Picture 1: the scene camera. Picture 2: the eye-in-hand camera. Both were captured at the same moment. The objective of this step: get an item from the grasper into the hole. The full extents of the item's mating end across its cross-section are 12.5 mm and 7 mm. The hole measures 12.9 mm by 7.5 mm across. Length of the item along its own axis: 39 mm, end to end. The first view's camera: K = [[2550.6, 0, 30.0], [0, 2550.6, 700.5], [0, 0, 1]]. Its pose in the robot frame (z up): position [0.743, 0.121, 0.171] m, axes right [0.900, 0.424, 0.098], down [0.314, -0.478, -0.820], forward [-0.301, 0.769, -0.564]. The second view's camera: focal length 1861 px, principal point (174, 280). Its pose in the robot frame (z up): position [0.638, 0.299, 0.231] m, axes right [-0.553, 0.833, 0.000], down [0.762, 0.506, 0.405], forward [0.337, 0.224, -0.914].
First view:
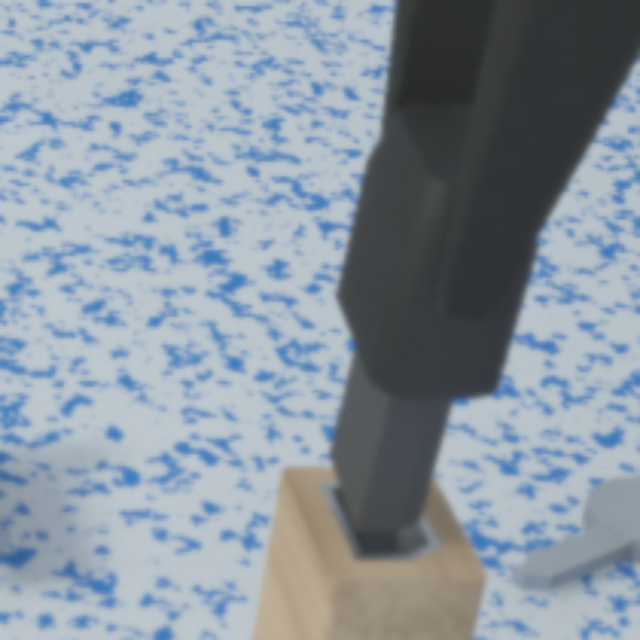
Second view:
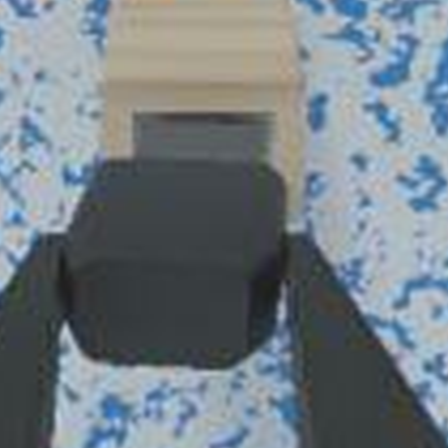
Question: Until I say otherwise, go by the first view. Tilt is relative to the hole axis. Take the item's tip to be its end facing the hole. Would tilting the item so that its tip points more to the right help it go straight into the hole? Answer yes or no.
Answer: yes
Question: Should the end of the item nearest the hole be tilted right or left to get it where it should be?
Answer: right
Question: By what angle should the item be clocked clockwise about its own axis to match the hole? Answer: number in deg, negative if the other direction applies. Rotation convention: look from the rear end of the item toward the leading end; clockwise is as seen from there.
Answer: 0
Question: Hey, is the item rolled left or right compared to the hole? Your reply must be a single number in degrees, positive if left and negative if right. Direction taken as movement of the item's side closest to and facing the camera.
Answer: 0
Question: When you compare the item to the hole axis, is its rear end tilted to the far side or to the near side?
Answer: Near side
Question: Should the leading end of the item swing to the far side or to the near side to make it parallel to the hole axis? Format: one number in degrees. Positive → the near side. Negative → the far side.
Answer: +6
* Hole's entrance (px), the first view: (382, 521)
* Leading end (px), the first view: (375, 495)
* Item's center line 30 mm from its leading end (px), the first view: (443, 232)
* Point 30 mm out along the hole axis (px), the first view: (438, 244)
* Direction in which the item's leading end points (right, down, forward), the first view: [-0.12, 0.75, 0.65]
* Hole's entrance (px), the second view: (203, 155)
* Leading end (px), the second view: (207, 154)
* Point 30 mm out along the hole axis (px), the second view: (208, 270)
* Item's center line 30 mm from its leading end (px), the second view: (173, 272)
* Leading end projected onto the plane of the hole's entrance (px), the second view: (206, 145)
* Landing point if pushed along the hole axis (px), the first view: (370, 519)
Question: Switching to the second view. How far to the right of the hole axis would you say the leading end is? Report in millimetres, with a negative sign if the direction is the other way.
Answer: +0.4
